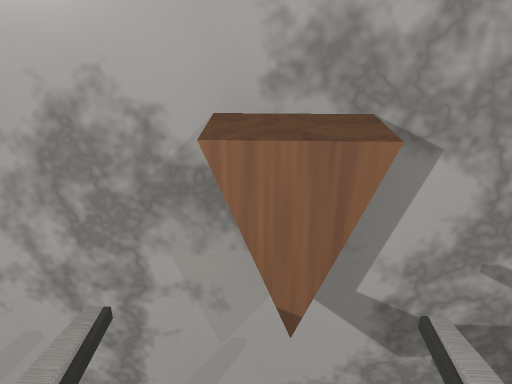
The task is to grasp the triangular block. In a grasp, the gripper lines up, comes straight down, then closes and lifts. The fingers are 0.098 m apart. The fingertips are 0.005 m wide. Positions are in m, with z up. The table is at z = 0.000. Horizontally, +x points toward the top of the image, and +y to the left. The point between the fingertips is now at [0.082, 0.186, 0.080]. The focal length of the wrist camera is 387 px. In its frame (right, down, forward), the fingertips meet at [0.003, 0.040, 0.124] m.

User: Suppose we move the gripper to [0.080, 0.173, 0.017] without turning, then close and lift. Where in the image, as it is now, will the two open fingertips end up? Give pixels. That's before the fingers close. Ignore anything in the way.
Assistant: [188, 222] and [397, 227]

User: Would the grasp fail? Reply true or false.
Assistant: false

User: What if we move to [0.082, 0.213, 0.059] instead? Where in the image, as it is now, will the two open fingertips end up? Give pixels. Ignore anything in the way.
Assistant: [62, 270] and [324, 278]

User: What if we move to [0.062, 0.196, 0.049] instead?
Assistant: [122, 298] and [358, 305]
